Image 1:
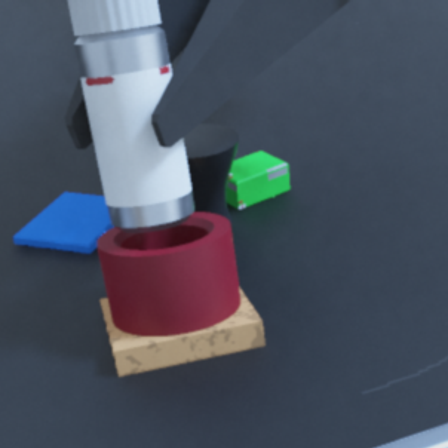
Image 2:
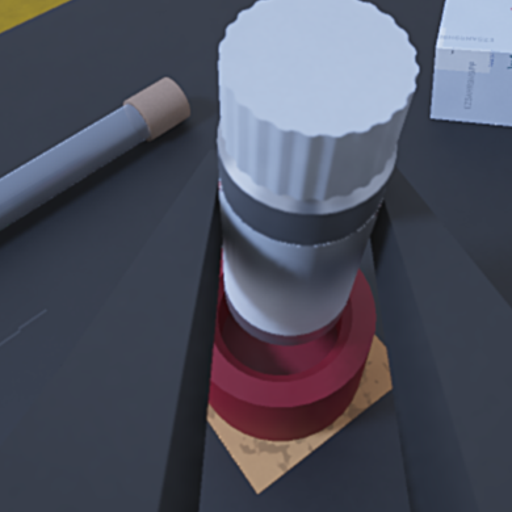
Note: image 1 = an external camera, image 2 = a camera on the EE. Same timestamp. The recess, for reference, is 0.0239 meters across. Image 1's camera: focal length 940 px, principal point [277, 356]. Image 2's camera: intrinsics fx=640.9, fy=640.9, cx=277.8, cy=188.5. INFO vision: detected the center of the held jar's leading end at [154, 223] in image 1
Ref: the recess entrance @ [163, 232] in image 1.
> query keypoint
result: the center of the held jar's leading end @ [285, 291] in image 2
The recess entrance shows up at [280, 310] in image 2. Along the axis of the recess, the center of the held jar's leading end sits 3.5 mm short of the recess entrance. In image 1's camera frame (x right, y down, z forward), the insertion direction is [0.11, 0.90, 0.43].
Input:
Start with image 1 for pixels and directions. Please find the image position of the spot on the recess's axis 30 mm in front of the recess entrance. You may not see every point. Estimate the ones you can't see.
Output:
[145, 121]

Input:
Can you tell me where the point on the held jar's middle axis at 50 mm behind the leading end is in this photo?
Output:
[117, 27]

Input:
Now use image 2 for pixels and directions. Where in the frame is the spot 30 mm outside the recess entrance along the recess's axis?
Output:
[280, 225]

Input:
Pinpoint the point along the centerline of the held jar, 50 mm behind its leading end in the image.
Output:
[309, 124]

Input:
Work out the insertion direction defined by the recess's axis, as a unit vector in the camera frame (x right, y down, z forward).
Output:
[0.00, 0.58, 0.81]

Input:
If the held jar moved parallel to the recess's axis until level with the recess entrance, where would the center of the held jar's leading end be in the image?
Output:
[285, 299]

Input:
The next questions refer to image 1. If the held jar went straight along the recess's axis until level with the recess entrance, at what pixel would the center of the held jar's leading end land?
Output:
[156, 235]

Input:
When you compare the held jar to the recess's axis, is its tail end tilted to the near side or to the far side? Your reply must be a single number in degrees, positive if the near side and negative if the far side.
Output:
-4

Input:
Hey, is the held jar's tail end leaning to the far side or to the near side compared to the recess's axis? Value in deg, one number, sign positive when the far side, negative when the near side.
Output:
4

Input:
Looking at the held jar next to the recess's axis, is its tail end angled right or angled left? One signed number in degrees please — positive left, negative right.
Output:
1

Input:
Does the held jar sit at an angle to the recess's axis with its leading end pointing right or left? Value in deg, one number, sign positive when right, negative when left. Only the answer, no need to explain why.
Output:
1

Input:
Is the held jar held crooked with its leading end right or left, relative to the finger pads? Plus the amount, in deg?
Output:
right, 3°

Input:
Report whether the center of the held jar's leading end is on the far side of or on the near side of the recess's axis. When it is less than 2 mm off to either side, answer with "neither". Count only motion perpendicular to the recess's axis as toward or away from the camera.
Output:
neither

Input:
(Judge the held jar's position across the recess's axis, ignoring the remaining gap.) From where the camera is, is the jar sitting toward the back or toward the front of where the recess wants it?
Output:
front

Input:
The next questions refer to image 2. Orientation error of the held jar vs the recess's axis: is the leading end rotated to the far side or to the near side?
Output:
far side

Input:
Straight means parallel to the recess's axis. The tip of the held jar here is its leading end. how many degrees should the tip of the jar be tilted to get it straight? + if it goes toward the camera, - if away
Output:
+3°

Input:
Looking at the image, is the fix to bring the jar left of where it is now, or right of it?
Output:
The fix is to bring it left.
